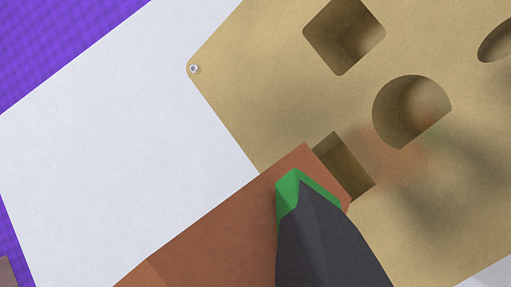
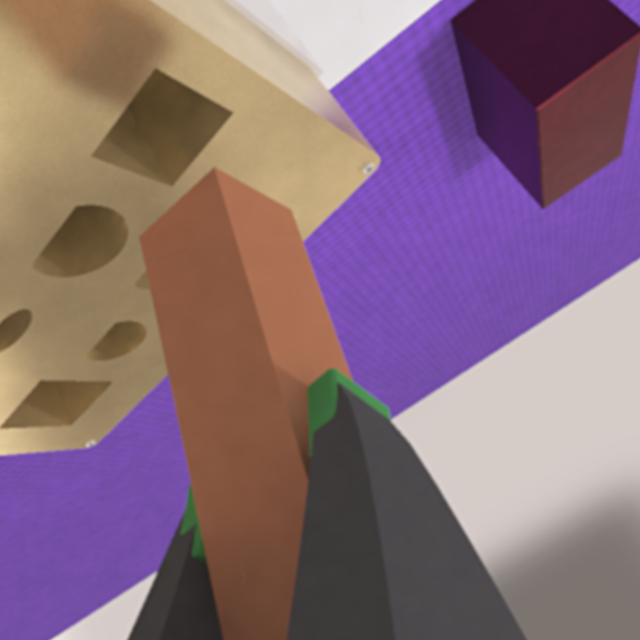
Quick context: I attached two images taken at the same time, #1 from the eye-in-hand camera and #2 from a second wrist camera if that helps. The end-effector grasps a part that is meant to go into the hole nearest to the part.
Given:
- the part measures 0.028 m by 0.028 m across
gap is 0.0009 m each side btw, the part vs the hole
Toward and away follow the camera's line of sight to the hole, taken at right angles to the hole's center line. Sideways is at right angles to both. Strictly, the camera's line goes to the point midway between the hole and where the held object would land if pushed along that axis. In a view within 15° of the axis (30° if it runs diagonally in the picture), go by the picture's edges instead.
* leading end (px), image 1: [300, 191]
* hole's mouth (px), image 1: [329, 176]
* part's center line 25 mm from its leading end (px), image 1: [286, 208]
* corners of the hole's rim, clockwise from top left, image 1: [286, 169], [333, 130], [376, 184], [325, 221]
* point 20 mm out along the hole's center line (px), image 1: [314, 185]
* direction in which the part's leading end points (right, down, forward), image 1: [0.27, -0.14, 0.95]
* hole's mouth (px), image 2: [164, 133]
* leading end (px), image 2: [217, 222]
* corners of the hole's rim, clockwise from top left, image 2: [155, 67], [234, 112], [172, 187], [90, 156]
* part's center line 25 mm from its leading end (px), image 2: [240, 304]
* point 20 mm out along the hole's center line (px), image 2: [193, 183]
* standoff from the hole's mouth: 34.3 mm
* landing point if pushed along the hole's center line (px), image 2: [165, 133]
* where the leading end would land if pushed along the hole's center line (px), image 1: [329, 176]

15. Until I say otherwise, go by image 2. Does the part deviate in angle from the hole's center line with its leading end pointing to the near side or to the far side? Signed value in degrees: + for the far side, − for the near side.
3

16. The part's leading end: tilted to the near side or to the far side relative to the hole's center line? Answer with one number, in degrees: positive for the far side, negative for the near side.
3

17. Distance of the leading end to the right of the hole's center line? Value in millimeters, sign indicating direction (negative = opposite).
0.3

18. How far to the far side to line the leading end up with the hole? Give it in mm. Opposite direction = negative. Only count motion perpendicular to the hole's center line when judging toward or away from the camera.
-0.3

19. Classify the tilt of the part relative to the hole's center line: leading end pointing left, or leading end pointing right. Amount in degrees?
11° right

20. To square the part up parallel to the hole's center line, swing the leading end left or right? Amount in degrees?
11° left

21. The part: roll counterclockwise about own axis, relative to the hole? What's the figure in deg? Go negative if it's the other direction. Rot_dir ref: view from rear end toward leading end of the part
0

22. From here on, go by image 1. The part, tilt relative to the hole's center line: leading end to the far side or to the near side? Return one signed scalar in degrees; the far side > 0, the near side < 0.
10

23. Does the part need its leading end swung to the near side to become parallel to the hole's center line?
yes
